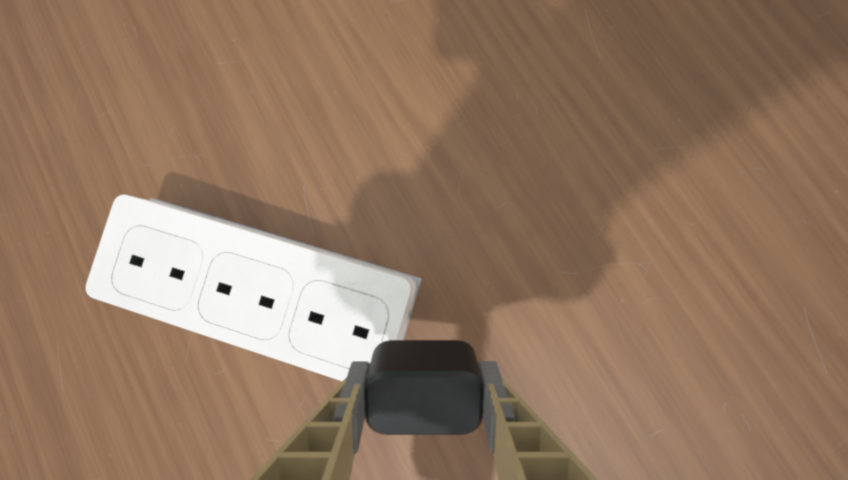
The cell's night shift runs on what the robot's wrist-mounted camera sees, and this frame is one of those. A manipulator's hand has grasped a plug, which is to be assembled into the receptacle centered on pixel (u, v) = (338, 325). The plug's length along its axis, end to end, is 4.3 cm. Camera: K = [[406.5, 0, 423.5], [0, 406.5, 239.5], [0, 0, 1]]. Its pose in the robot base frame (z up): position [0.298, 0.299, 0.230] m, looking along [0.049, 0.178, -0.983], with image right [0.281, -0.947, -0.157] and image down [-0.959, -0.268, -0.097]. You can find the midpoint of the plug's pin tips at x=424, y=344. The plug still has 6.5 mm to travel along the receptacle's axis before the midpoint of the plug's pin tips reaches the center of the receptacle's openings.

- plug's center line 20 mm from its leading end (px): x=424, y=369
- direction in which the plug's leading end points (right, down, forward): [0.00, -0.24, 0.97]
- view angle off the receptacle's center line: 18°
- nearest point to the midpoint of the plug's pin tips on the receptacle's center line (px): x=333, y=326
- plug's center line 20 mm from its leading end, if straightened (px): x=419, y=353
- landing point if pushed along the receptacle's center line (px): x=425, y=341
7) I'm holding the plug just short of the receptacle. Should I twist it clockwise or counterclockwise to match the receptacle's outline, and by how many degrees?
Clockwise, 16 degrees.
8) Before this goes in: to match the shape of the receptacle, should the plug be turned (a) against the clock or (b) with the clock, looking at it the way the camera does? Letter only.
b
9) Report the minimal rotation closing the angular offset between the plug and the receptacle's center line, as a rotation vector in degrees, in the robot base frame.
[-10, 16, 1]
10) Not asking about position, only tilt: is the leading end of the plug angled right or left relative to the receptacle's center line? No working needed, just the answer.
left
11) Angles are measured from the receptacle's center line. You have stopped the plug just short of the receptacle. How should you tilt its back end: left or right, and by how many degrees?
Left, 5°
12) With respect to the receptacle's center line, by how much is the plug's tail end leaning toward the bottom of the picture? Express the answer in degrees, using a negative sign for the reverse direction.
18
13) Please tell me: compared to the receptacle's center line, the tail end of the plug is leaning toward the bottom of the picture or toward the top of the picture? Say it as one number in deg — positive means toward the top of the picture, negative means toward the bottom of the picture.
-18
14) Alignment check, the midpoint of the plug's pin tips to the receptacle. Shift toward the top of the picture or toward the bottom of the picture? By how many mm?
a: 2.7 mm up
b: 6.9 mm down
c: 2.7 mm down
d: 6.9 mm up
d
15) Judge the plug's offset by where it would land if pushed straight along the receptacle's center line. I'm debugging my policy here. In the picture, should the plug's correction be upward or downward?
Upward
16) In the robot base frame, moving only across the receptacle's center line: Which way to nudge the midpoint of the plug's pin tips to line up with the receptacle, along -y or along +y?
+y
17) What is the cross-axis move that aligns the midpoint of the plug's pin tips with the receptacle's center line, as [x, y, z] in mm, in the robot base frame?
[-4.7, 40.3, 2.9]
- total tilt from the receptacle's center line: 19°
